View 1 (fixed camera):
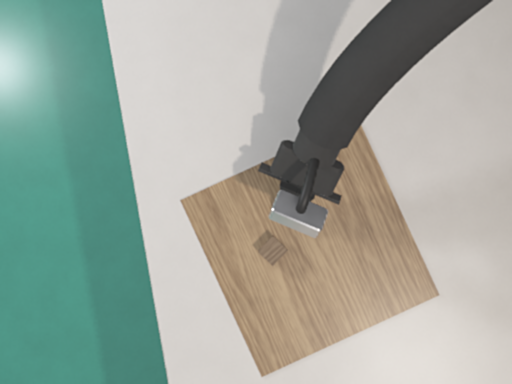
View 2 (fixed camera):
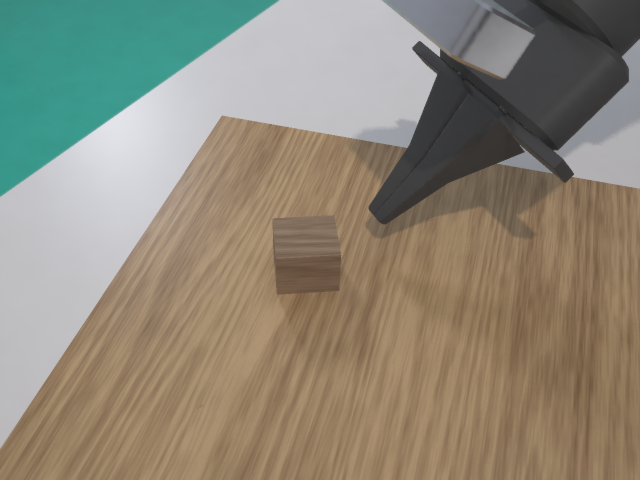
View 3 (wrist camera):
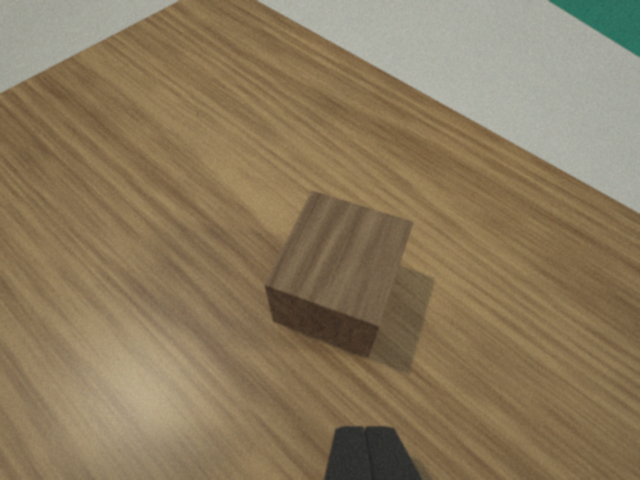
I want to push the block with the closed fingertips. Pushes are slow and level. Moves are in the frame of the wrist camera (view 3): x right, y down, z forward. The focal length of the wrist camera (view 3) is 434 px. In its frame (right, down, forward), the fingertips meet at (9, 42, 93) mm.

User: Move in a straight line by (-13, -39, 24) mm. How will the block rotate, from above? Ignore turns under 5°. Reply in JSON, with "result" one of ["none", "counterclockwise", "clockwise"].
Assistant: {"result": "clockwise"}

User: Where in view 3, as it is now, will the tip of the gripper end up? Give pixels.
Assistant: (306, 249)

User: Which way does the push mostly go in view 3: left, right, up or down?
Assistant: up
